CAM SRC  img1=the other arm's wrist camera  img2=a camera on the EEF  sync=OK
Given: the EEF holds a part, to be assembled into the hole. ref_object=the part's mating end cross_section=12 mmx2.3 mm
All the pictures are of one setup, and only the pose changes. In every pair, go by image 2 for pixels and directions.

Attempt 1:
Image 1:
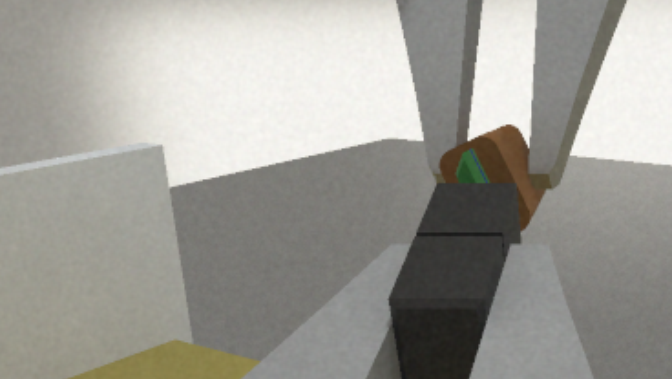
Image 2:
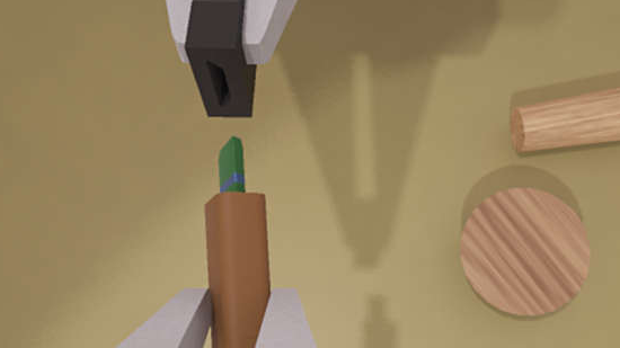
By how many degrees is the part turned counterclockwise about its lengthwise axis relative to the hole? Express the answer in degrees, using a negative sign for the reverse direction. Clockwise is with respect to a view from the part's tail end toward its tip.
-24
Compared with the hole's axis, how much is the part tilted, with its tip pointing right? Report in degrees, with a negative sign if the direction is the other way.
-9
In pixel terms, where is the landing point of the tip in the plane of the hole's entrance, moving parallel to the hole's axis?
(237, 85)

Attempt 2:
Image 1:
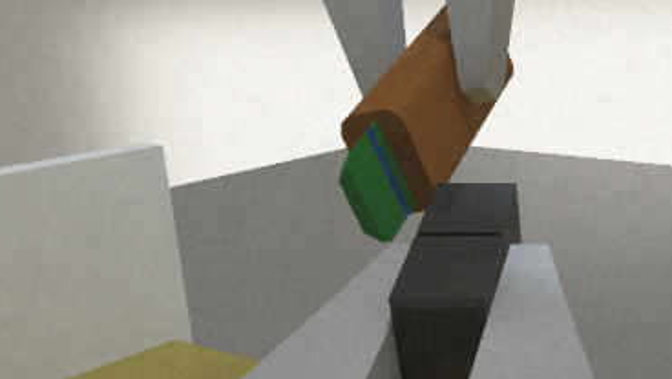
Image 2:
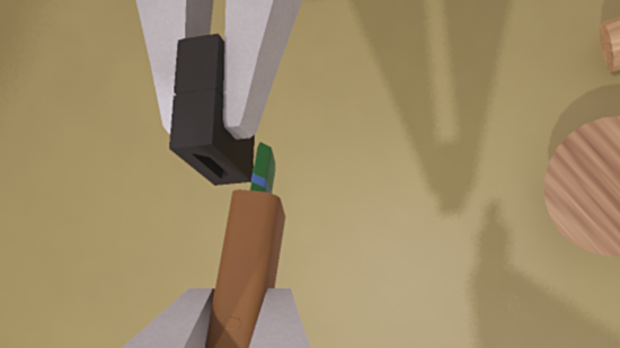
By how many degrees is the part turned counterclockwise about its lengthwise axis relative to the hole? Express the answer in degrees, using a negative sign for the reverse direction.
-15
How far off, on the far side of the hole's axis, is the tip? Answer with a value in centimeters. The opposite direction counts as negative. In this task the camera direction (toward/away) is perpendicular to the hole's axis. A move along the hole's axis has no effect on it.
-1.1
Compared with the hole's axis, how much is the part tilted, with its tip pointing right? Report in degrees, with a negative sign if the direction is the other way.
6
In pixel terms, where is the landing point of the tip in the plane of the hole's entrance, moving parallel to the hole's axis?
(268, 147)

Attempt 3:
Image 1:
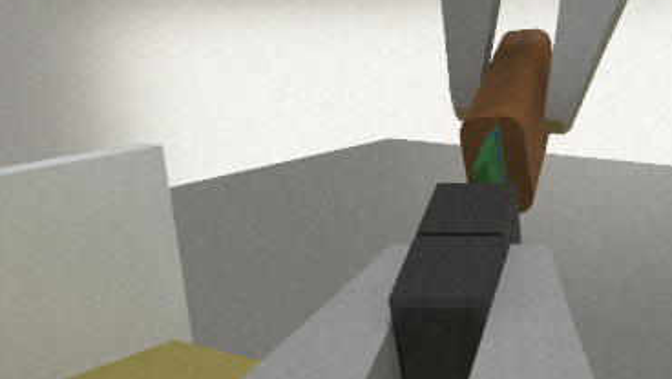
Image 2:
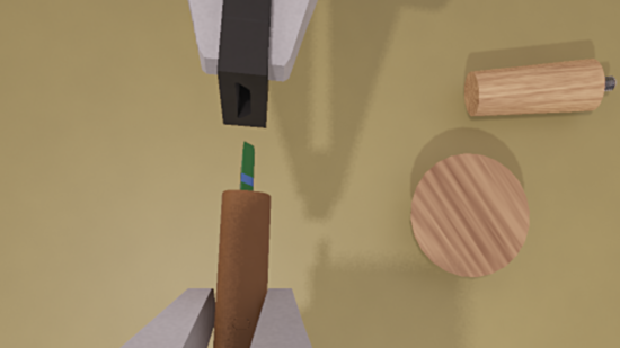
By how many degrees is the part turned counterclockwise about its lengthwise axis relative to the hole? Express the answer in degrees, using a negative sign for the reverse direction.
-4
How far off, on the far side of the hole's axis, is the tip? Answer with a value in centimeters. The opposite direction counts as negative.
-0.1
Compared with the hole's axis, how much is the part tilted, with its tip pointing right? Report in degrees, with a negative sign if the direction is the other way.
-1
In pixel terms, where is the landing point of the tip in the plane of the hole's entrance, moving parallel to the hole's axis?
(251, 99)

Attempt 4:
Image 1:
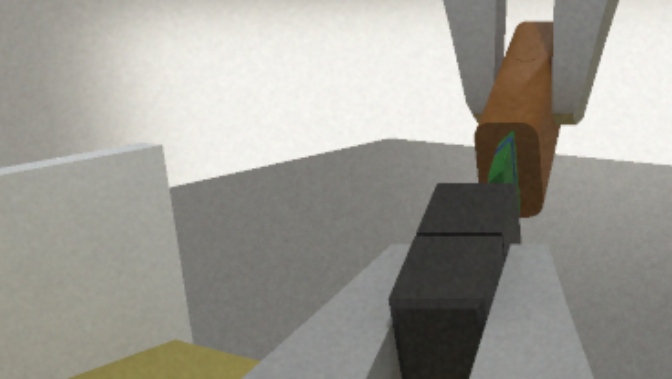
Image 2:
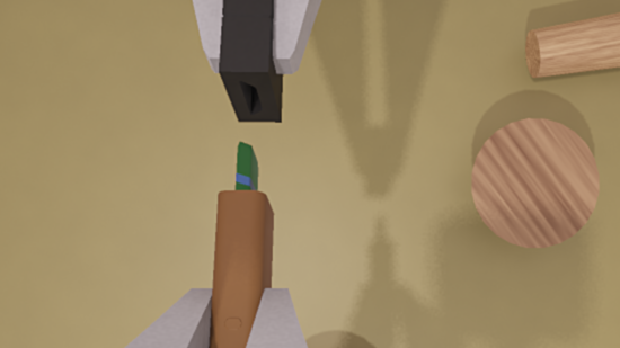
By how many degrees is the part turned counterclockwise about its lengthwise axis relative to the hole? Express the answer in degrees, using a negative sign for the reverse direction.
0
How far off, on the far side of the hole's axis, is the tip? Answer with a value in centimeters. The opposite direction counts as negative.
0.0
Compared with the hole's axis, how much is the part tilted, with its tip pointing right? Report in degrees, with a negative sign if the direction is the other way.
0
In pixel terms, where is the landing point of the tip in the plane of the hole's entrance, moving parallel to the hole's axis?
(252, 98)

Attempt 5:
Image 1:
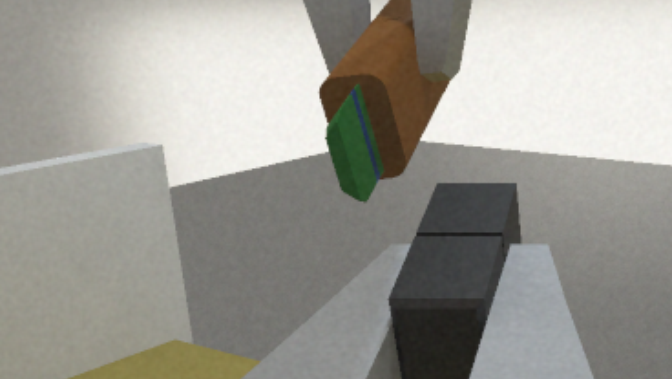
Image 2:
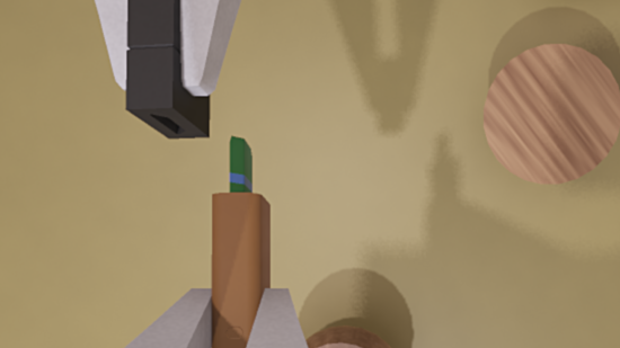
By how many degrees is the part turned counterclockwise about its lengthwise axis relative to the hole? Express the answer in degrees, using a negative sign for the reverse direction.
-7
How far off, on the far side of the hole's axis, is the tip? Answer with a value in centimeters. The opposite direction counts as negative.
-1.4
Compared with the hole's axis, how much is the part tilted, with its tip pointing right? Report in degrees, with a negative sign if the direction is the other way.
-1
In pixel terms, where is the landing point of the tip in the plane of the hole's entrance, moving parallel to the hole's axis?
(242, 106)
